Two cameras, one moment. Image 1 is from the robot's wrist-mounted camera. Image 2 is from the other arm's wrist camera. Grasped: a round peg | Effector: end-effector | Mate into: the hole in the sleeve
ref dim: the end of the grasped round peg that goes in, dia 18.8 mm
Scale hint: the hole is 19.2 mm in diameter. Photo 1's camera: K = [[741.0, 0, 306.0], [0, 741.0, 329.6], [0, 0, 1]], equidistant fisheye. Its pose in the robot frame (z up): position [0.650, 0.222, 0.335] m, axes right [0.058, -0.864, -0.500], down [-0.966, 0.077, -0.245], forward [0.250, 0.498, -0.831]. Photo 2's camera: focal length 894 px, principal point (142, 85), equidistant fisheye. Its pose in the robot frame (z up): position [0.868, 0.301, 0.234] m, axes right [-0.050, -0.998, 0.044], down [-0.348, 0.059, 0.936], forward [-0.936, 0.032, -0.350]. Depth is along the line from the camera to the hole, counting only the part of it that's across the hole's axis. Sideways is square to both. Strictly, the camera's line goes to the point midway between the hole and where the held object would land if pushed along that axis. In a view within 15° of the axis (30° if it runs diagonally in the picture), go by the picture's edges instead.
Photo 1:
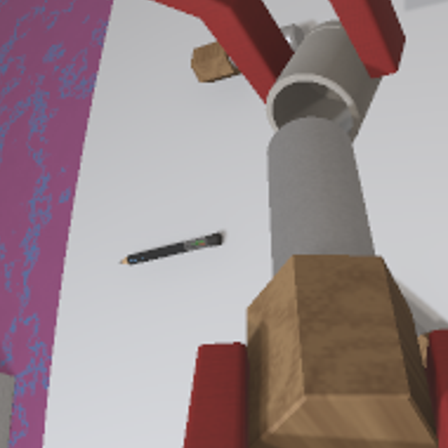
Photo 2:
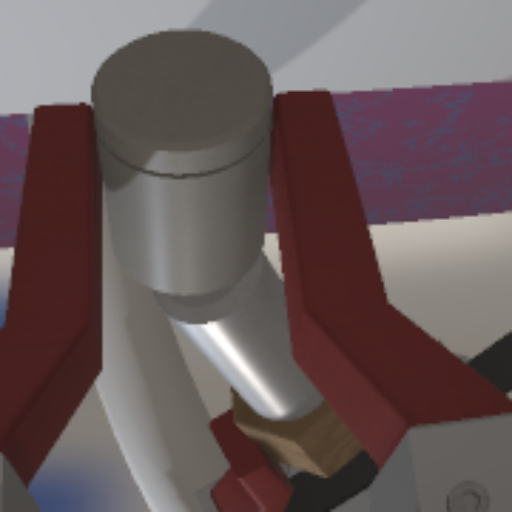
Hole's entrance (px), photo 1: (311, 116)
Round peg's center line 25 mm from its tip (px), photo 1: (318, 218)
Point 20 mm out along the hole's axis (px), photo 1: (284, 167)
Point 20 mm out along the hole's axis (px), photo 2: (191, 309)
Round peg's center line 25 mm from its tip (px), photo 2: (250, 329)
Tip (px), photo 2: (201, 265)
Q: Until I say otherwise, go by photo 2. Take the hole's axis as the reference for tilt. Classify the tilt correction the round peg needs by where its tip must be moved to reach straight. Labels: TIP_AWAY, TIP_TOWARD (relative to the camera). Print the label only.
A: TIP_AWAY
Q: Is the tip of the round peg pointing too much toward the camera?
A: Yes
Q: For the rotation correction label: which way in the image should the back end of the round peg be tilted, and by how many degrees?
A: Left, 20°
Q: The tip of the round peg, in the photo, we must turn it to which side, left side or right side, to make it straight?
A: right
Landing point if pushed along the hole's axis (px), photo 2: (200, 221)
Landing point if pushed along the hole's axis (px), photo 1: (322, 122)
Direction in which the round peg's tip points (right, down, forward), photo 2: [-0.40, -0.62, -0.68]
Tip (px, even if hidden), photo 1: (309, 149)
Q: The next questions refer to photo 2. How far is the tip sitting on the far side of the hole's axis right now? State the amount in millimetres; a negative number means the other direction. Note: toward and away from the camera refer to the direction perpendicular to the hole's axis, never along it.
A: 2
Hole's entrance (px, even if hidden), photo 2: (188, 233)
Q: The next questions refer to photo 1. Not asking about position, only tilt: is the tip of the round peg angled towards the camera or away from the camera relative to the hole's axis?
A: Away
